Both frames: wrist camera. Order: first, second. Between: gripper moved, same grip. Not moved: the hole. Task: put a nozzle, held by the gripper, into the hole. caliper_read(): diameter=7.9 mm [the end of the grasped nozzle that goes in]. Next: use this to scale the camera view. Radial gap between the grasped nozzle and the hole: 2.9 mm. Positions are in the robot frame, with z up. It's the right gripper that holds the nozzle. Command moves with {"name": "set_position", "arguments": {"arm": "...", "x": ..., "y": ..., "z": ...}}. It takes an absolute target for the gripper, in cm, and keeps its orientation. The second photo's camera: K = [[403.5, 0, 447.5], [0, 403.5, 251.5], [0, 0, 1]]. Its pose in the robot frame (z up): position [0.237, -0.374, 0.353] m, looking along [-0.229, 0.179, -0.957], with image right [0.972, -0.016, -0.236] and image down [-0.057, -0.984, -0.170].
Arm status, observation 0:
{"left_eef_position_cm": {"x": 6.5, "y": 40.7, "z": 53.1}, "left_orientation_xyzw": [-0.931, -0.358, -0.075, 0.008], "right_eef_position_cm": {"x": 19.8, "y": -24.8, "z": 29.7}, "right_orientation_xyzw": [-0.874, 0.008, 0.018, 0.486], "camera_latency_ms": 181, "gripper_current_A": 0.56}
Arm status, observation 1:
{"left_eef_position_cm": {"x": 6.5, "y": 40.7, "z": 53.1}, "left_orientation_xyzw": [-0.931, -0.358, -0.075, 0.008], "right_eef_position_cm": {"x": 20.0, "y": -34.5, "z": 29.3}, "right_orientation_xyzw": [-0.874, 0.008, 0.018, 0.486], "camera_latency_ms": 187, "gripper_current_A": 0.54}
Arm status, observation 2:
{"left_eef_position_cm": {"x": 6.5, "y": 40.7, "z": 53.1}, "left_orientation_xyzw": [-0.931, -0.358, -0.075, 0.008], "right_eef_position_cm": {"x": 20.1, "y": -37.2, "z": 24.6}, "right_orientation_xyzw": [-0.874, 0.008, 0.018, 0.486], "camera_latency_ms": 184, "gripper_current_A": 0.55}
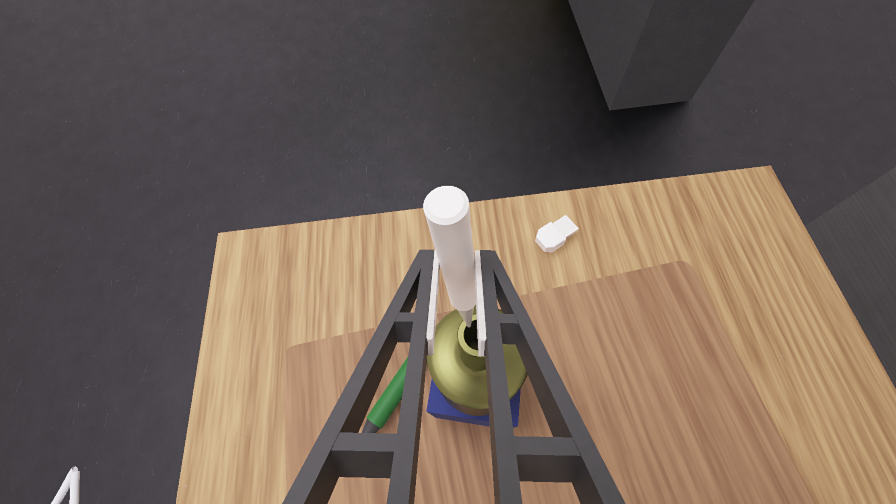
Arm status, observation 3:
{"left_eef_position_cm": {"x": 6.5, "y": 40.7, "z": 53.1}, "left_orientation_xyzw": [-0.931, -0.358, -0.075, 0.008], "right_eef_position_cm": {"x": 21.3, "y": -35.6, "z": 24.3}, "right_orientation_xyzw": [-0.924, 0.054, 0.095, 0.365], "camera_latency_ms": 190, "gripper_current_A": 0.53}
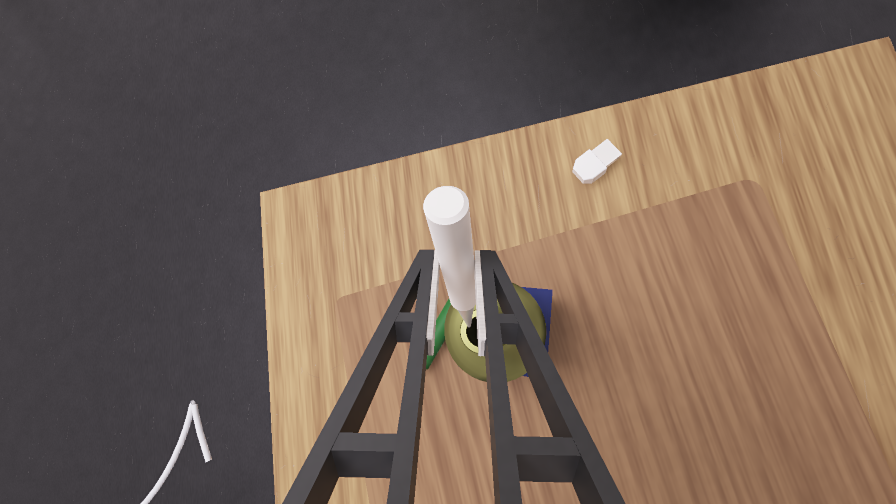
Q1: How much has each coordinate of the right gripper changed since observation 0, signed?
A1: {"x": 1.5, "y": -10.8, "z": -5.4}

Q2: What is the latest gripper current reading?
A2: 0.53 A
